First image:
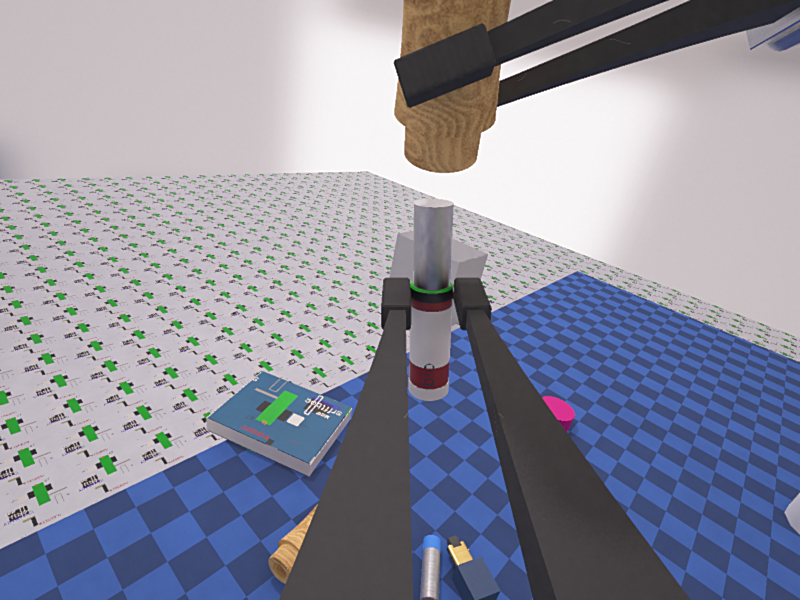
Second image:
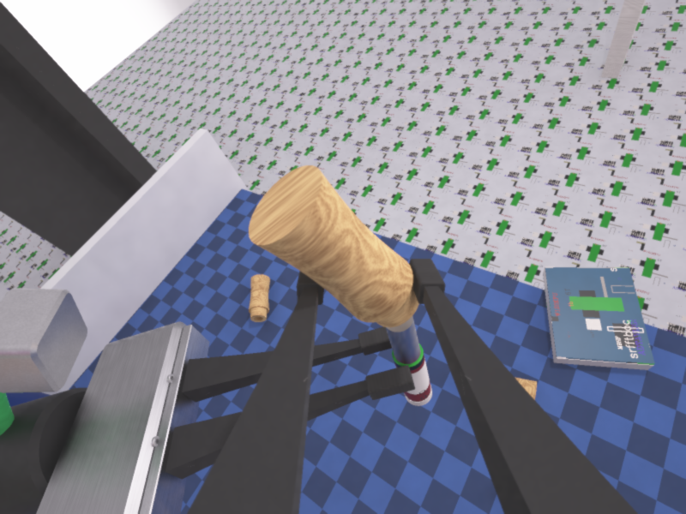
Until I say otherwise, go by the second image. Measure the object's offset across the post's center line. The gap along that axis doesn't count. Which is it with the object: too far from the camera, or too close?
Too close to the camera, 1.7 mm.
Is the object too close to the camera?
Yes.
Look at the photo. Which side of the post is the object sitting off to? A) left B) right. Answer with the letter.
B
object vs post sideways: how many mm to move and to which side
0.7 mm, left
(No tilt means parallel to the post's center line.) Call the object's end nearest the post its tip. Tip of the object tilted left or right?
Right
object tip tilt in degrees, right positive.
22
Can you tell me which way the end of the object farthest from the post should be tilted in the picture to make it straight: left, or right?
Right
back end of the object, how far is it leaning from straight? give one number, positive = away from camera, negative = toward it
-2°
